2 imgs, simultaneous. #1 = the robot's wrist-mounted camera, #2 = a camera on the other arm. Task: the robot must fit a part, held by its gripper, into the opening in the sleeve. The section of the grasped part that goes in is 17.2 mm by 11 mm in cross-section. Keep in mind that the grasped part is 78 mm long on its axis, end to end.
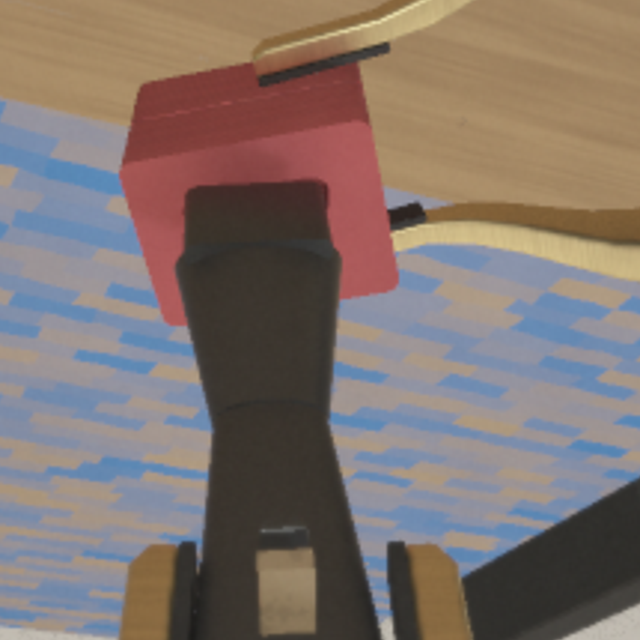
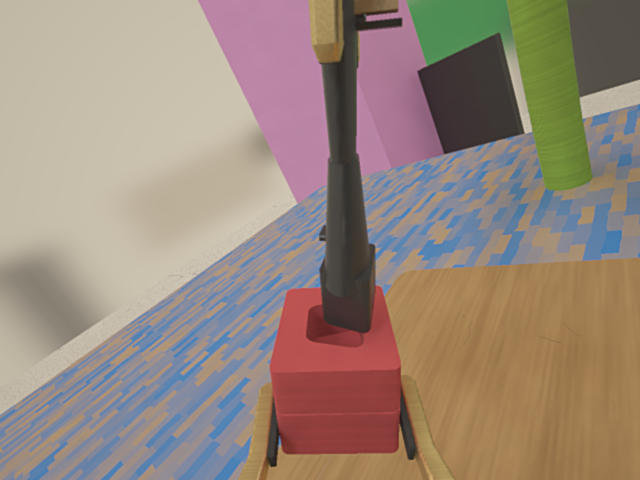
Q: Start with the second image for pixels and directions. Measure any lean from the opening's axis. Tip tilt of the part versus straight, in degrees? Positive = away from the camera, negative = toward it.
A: +3°
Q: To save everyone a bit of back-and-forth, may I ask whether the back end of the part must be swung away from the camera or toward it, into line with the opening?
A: Away
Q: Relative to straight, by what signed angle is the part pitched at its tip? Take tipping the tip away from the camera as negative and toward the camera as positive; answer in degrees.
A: -3°
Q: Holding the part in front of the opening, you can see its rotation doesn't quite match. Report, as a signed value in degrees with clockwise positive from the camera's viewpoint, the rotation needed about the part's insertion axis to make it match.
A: -10 degrees
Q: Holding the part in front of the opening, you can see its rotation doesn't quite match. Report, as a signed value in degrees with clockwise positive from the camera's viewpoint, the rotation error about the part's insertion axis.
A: +10 degrees
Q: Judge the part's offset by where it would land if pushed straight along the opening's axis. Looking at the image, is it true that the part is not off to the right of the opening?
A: No
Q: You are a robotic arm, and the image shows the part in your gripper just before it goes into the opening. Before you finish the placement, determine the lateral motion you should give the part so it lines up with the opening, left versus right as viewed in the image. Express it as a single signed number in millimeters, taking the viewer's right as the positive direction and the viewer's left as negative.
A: -3.9 mm
